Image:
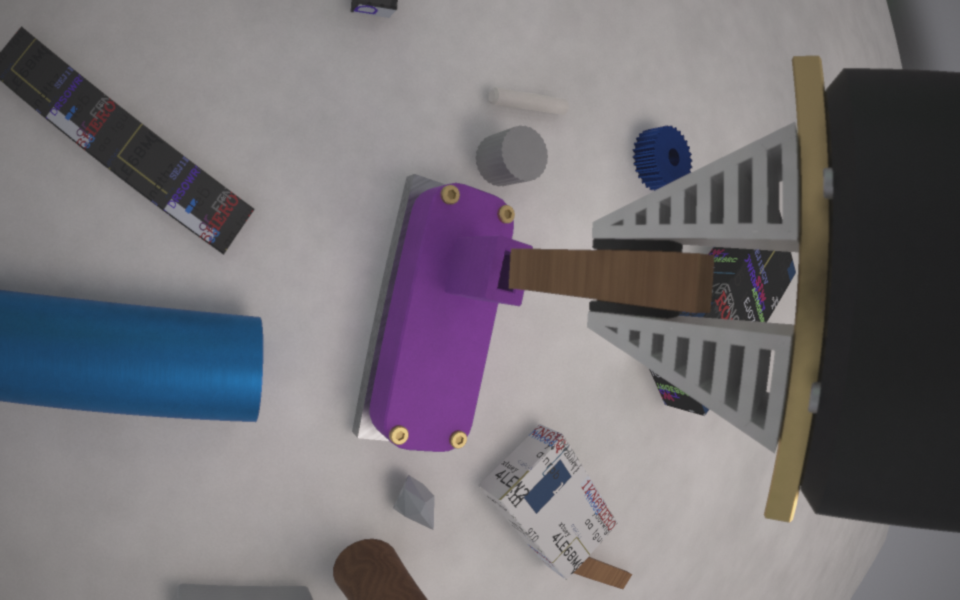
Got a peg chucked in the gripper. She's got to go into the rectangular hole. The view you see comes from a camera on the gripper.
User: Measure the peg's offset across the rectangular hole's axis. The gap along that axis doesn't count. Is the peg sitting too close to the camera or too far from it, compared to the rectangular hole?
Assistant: Too close
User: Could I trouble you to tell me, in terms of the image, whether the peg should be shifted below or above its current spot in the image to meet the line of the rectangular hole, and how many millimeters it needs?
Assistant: Below, 0.9 mm
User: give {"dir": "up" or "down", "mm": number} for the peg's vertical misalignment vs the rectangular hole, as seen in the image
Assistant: {"dir": "up", "mm": 0.9}
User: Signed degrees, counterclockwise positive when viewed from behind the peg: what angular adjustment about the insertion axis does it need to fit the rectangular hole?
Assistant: -10.9
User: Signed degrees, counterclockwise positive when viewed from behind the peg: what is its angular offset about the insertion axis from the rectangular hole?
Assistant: +10.9
